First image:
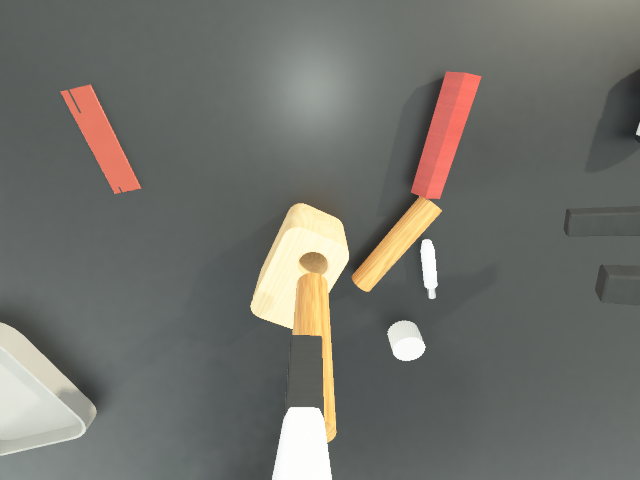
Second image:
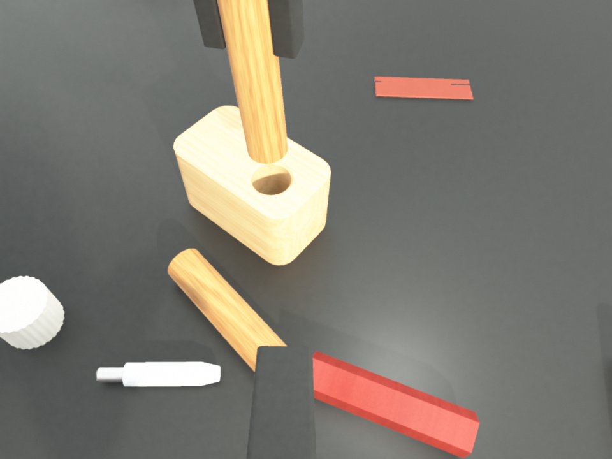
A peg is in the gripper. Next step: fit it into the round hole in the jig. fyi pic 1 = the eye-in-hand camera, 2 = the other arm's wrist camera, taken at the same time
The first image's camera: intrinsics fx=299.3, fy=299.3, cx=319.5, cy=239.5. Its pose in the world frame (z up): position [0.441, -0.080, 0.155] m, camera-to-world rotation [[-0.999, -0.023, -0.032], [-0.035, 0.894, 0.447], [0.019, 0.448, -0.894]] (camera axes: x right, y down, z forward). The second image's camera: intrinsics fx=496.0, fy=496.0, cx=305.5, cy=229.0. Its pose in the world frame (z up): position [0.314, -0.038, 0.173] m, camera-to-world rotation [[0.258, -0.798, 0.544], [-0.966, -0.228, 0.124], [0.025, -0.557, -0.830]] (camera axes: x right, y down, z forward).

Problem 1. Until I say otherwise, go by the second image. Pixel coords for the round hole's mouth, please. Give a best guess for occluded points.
(271, 177)
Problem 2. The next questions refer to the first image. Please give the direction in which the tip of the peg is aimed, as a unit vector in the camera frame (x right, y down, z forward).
[-0.01, -0.51, 0.86]
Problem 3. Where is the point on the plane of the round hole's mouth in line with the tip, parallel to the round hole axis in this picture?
(312, 267)
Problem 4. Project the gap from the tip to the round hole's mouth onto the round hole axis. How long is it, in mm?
16.7 mm
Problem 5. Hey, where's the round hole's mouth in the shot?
(312, 266)
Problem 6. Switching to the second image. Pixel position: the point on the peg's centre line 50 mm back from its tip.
(250, 32)
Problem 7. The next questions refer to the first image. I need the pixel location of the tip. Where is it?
(312, 285)
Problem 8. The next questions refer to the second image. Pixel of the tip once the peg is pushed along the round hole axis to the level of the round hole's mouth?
(269, 176)
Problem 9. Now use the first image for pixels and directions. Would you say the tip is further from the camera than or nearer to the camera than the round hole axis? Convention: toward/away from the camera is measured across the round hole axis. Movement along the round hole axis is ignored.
Further
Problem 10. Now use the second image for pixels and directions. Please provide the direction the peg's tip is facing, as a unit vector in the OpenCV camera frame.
[0.04, 0.57, 0.82]
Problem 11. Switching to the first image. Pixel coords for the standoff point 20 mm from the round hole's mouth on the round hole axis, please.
(312, 287)
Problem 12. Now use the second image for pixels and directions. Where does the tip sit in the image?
(267, 148)
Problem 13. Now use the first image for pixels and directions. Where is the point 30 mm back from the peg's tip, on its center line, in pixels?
(311, 331)
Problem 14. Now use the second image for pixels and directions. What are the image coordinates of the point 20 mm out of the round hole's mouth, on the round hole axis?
(269, 144)
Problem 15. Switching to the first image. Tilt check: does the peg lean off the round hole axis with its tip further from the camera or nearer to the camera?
Nearer
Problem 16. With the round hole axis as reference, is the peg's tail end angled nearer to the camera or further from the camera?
Further
